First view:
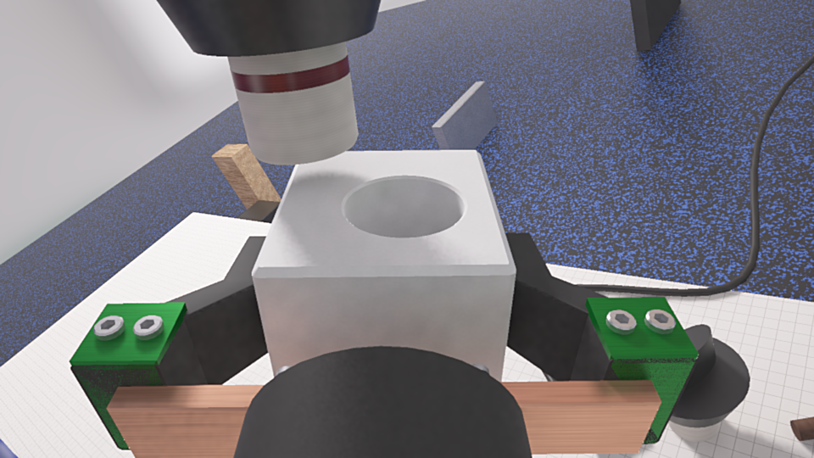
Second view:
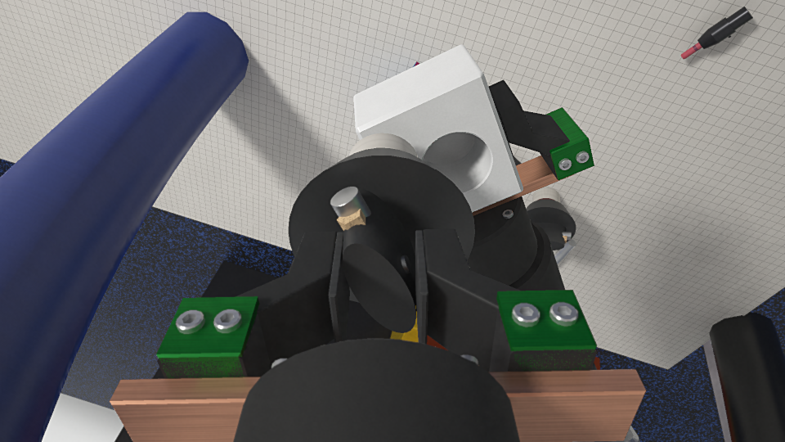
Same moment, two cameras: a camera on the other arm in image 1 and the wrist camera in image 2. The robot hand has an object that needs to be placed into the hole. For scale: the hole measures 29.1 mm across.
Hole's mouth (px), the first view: [404, 203]
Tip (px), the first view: [305, 144]
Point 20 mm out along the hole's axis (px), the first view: [403, 124]
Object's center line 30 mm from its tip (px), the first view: [282, 23]
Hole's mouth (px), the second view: [456, 165]
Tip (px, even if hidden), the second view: [383, 164]
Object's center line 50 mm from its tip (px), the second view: [381, 243]
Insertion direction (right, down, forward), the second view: [-0.09, -0.58, 0.81]
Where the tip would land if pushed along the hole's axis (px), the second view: [381, 155]
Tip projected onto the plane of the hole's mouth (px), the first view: [309, 171]
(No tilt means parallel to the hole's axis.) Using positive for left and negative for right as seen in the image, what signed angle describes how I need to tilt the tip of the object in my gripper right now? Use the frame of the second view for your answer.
4°
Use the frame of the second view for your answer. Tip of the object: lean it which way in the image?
Left
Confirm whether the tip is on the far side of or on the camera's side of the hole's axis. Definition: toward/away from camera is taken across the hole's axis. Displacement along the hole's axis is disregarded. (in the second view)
Camera's side
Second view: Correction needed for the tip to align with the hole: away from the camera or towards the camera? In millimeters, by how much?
Away, 14 mm
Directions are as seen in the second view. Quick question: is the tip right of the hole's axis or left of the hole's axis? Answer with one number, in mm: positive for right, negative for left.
-28
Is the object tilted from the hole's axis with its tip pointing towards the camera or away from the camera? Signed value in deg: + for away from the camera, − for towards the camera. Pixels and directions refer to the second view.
1
